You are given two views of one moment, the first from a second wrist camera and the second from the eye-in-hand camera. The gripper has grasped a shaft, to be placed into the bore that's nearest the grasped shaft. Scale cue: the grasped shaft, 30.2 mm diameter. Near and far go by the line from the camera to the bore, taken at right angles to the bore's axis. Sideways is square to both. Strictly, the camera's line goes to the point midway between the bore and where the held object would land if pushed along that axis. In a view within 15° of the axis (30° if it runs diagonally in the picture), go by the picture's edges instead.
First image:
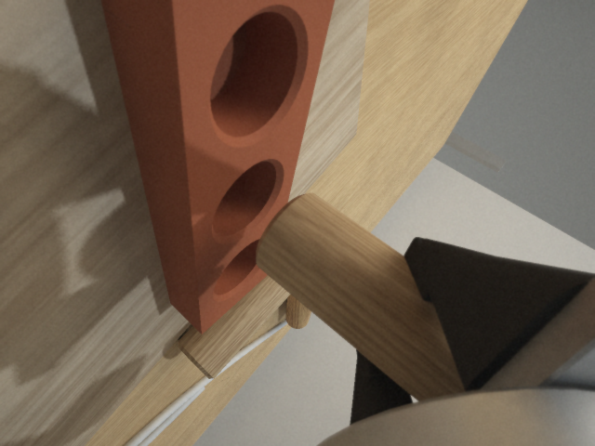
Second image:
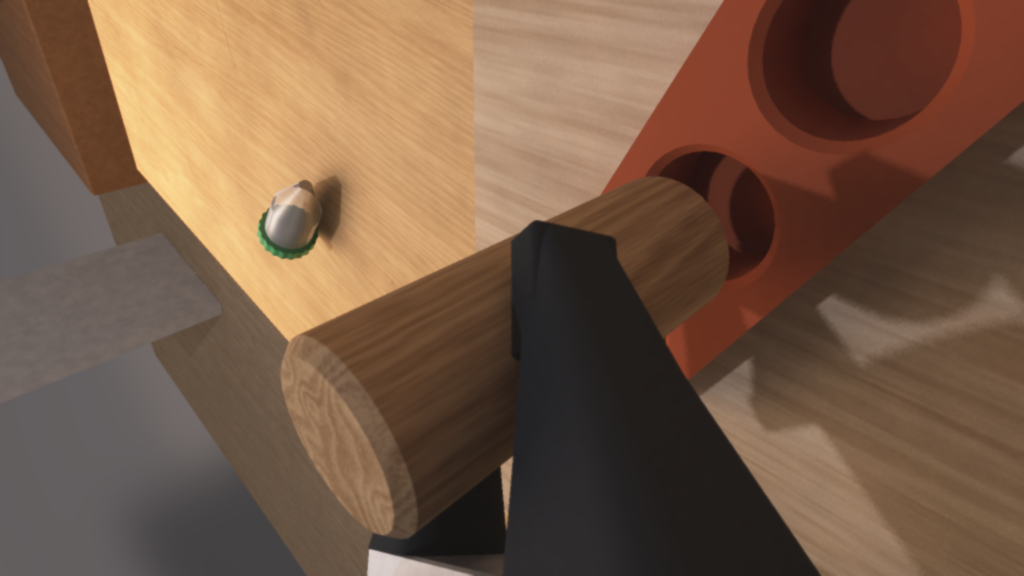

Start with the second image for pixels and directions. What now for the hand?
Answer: It's lined up and straight, so push it straight in.
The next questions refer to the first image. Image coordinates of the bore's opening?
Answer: (250, 203)
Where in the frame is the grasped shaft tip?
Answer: (283, 227)
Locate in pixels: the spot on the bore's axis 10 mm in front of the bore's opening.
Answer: (272, 219)
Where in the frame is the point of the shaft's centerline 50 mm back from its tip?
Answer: (415, 328)
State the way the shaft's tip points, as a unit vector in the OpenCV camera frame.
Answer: [-0.76, -0.57, 0.30]
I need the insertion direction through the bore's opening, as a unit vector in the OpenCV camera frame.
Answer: [-0.76, -0.57, 0.30]
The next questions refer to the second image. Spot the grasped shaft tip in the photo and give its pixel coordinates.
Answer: (665, 244)
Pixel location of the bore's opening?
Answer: (702, 221)
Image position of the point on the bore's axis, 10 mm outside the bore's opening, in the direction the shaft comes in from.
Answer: (678, 235)
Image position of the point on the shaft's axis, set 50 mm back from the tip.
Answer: (496, 347)
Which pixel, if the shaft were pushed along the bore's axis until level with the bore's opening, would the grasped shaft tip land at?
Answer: (701, 222)
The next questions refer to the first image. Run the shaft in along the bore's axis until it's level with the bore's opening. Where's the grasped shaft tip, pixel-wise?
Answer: (250, 202)
